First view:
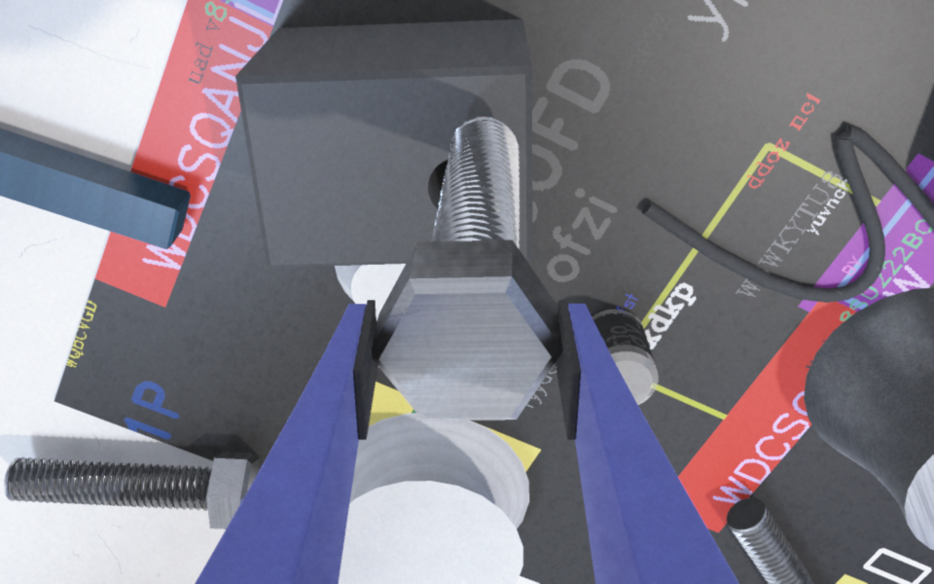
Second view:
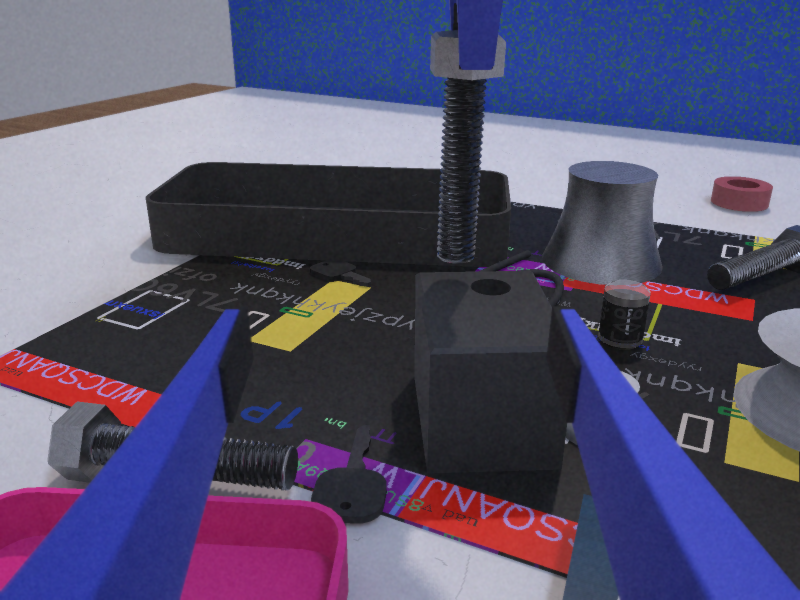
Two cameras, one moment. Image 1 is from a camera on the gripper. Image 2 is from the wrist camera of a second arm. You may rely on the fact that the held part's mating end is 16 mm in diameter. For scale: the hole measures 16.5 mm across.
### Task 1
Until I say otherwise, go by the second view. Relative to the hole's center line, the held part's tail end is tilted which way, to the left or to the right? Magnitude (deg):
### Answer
1° right
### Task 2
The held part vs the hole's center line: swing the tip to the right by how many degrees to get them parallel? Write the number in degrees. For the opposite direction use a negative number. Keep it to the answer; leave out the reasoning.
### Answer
1
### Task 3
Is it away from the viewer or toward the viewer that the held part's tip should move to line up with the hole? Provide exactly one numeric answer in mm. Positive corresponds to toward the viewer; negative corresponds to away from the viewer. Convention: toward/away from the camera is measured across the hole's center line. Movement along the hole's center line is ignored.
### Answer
4.0
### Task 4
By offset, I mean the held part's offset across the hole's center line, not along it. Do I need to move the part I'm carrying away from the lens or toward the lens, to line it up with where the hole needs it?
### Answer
I need to move it toward the lens.
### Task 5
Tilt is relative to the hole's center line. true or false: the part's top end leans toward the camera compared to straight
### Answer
true
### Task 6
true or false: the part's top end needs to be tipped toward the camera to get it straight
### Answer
false
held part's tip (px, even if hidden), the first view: (484, 148)
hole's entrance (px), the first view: (460, 188)
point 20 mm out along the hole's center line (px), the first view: (459, 221)
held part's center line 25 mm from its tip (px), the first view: (480, 191)
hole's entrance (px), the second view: (490, 286)
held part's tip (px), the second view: (455, 256)
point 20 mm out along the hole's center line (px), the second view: (493, 241)
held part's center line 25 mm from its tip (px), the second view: (458, 198)
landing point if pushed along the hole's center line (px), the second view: (454, 281)
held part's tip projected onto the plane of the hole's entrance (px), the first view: (484, 132)
